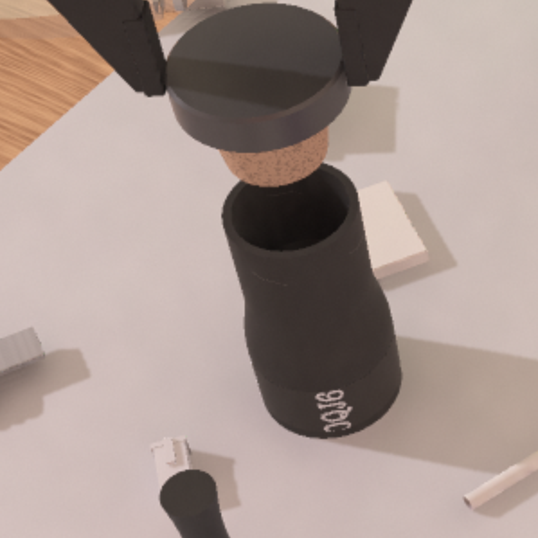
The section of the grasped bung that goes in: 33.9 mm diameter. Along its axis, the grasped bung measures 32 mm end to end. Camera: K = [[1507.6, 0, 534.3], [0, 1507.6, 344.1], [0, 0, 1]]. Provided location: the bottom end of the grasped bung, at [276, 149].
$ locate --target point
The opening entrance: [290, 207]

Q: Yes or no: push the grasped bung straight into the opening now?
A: Yes. It's lined up and straight, so slide it straight in.
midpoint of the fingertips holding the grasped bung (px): [258, 81]
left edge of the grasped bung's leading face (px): [225, 161]
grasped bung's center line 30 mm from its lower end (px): [256, 65]
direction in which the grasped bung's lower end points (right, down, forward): [0.05, 0.63, 0.77]
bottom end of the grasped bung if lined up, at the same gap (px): [276, 149]
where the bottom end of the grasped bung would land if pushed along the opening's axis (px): [290, 207]
